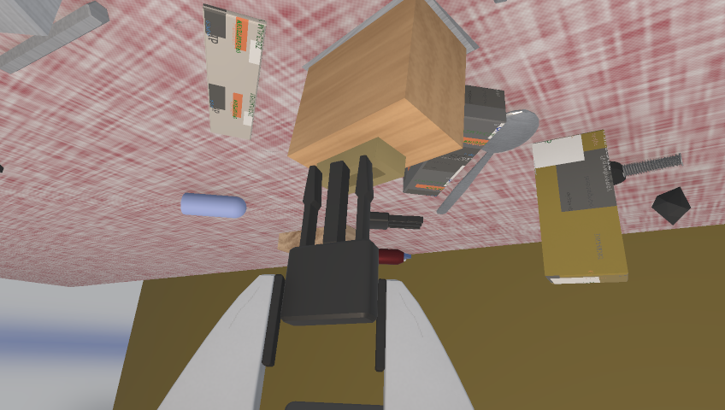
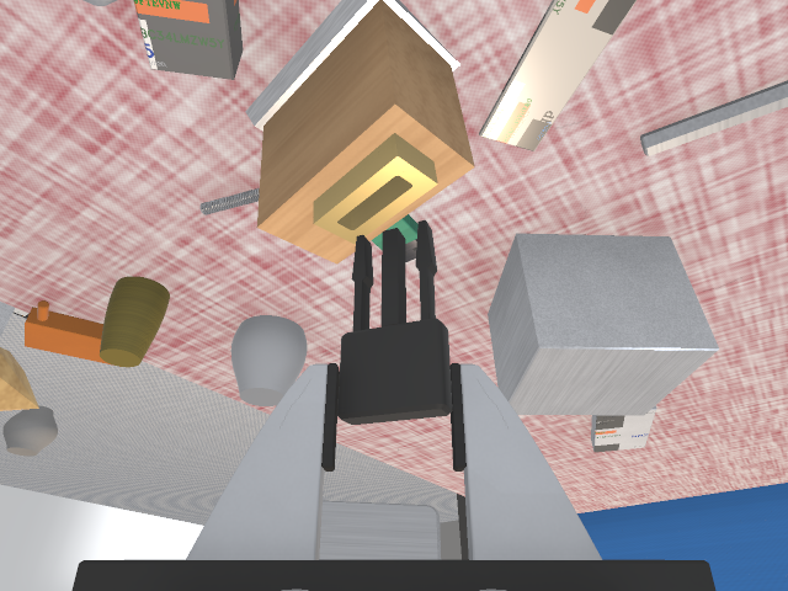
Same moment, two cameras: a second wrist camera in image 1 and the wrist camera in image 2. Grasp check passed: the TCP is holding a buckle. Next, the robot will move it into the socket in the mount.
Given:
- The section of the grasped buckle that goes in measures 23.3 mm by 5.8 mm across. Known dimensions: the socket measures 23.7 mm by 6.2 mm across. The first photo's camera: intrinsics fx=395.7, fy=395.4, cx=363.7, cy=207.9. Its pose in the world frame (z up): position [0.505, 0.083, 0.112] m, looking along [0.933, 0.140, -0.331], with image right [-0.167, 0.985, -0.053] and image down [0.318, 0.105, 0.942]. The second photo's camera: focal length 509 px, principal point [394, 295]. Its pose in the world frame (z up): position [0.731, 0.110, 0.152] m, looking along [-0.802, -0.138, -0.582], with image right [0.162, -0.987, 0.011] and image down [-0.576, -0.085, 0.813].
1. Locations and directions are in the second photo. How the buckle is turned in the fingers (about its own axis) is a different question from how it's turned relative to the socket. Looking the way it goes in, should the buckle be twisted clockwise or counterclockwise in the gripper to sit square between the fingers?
It should be twisted clockwise in the gripper.

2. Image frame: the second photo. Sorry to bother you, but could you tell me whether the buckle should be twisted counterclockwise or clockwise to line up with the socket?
Counterclockwise

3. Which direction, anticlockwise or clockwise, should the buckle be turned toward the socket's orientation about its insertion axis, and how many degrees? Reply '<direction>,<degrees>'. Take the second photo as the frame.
anticlockwise,22

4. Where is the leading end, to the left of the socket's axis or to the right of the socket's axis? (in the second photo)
right

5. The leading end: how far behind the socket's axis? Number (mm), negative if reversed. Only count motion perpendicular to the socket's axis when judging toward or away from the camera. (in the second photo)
11.4

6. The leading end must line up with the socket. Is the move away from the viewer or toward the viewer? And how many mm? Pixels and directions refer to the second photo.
toward, 11.4 mm

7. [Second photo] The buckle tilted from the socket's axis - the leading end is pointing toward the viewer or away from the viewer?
toward

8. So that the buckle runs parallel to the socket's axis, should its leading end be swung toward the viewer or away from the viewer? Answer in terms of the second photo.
away

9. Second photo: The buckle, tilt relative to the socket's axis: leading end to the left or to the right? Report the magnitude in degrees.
right, 5°

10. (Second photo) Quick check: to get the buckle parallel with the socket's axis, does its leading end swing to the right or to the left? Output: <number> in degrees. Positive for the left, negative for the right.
5
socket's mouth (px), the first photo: [356, 179]
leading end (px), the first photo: [340, 165]
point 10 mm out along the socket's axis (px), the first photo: [352, 203]
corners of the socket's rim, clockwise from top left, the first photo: [329, 183], [374, 166], [386, 174], [341, 190]
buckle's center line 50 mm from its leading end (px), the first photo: [328, 314]
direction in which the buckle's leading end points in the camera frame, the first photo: [0.04, -0.88, 0.46]
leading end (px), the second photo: [393, 233]
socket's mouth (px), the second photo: [373, 204]
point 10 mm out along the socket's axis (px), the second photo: [376, 234]
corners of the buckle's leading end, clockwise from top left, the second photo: [356, 236], [425, 219], [432, 230], [364, 246]
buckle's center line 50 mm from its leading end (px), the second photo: [393, 409]
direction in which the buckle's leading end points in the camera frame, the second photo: [0.00, -0.89, 0.46]
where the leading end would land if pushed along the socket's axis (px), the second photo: [393, 229]
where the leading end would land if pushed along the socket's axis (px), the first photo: [341, 161]
